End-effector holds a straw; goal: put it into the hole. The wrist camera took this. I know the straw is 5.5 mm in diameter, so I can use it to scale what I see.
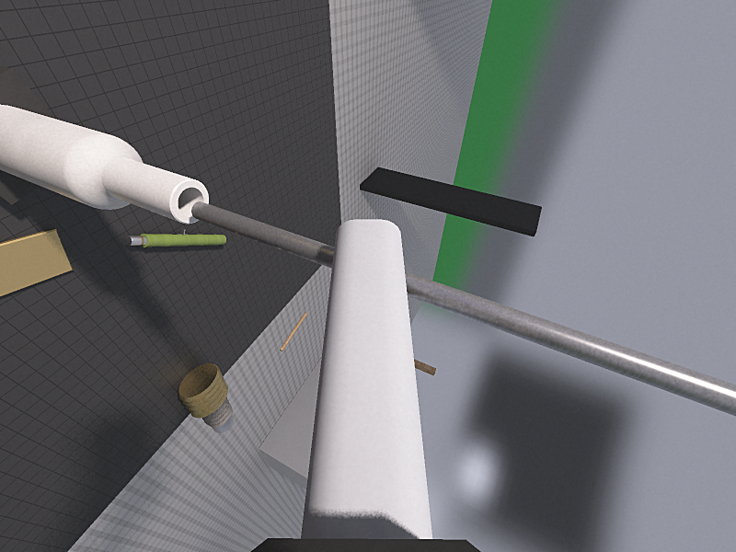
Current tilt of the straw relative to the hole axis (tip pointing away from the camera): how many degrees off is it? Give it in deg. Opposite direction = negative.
0

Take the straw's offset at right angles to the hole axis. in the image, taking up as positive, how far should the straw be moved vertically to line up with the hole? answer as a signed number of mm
+2 mm
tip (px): [199, 210]
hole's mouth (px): [191, 202]
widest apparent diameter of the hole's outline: 30 px
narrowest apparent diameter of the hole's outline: 26 px
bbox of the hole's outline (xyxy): [177, 187, 203, 216]
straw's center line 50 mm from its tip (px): [341, 260]
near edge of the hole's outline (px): [178, 197]
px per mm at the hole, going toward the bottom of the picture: 3.2
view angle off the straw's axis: 43 degrees
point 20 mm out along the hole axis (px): [241, 219]
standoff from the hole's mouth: 4 mm
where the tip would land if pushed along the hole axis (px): [190, 207]
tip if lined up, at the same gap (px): [200, 205]
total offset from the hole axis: 2 mm
